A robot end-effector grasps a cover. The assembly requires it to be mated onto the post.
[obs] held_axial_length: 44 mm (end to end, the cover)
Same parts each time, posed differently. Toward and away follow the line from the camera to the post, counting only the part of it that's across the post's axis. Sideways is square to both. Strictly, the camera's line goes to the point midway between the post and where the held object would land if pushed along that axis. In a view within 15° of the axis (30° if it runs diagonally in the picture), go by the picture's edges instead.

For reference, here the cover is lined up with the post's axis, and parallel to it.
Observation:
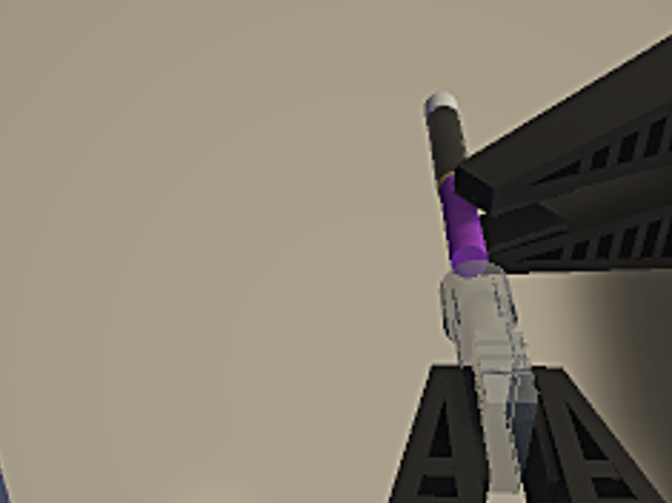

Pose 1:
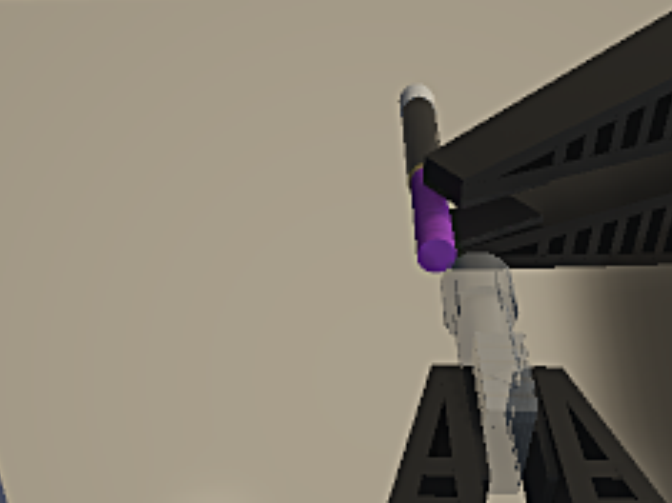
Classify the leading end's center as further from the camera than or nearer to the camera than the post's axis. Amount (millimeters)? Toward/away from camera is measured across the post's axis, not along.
3.7 mm further
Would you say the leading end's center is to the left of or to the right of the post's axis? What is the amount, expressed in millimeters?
6.5 mm right
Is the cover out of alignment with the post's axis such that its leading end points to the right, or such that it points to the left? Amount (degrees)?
1 degree right
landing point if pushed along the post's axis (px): x=472, y=266

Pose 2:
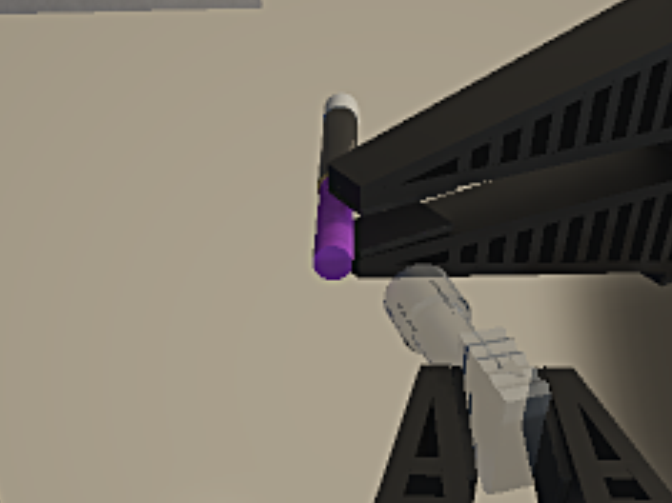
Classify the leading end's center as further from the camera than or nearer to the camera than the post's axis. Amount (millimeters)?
4.4 mm further
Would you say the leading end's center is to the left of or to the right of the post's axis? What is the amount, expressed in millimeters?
15.7 mm right
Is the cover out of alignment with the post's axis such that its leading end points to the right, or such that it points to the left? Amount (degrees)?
18 degrees left
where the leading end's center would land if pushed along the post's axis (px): x=415, y=282

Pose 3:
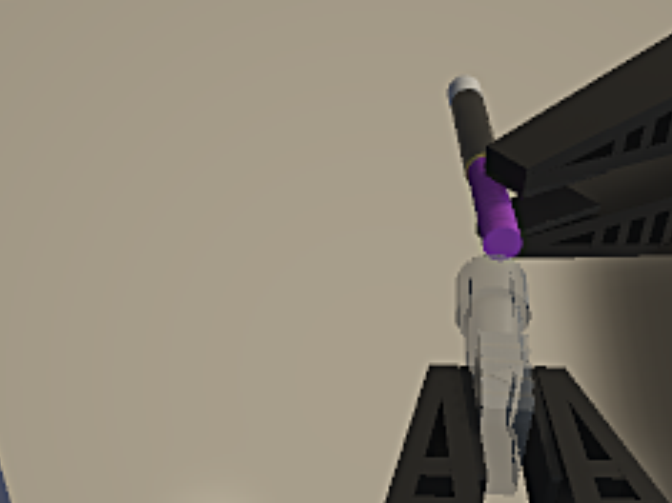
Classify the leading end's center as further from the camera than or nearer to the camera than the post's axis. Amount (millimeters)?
2.6 mm further
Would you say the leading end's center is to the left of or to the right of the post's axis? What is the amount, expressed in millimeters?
3.7 mm left
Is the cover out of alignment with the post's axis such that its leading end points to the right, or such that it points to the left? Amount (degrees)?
5 degrees right
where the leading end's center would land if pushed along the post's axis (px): x=486, y=260

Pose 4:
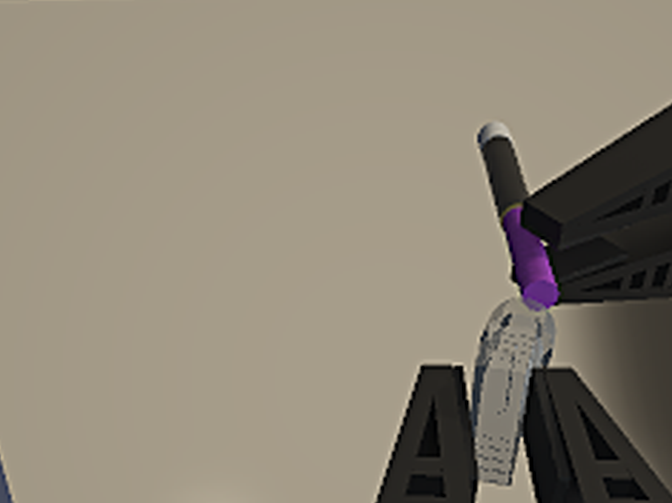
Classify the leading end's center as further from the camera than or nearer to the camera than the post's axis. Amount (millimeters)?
2.1 mm nearer
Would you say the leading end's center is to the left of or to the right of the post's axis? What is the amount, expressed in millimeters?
5.3 mm left
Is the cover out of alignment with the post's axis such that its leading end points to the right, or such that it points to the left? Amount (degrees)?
9 degrees right
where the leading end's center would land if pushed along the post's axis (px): x=512, y=295

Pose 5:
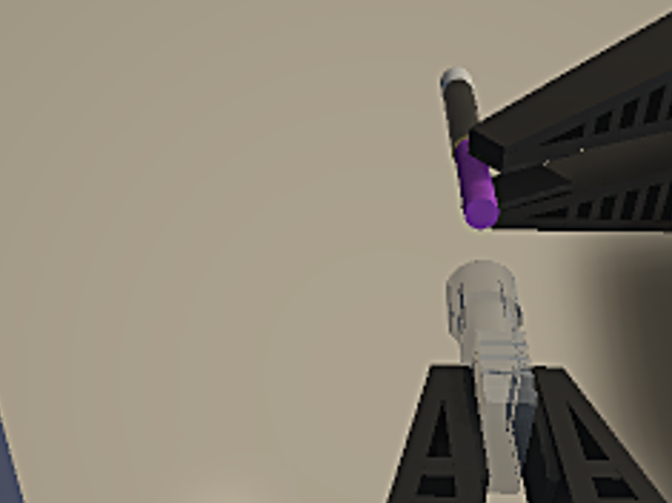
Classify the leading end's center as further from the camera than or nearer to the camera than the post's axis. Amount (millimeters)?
0.8 mm nearer
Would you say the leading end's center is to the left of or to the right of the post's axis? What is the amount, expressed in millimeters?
2.8 mm left
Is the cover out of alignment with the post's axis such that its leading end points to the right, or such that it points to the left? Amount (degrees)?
1 degree right
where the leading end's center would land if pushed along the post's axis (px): x=468, y=213

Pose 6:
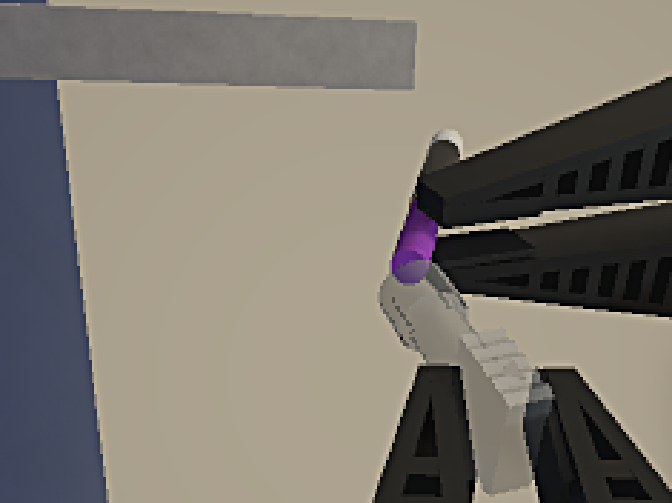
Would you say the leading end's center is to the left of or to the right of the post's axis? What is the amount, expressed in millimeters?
1.8 mm right
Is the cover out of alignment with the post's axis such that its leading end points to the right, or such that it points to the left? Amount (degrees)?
31 degrees left
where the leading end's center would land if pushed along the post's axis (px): x=417, y=269

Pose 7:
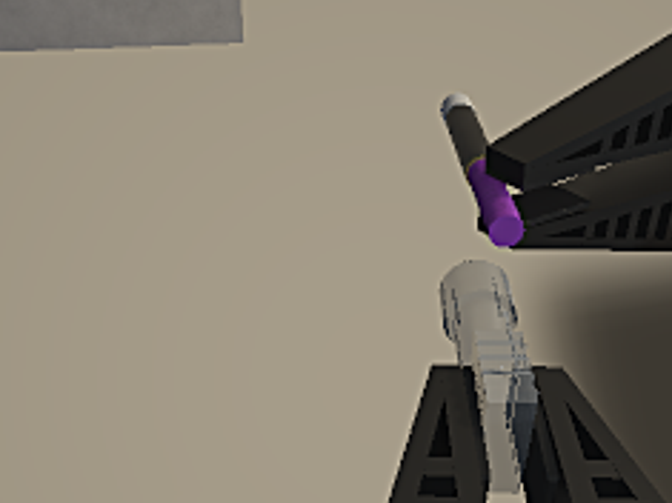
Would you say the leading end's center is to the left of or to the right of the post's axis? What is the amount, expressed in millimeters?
9.7 mm left
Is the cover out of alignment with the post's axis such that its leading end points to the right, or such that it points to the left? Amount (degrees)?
4 degrees right
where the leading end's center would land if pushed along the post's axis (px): x=458, y=237
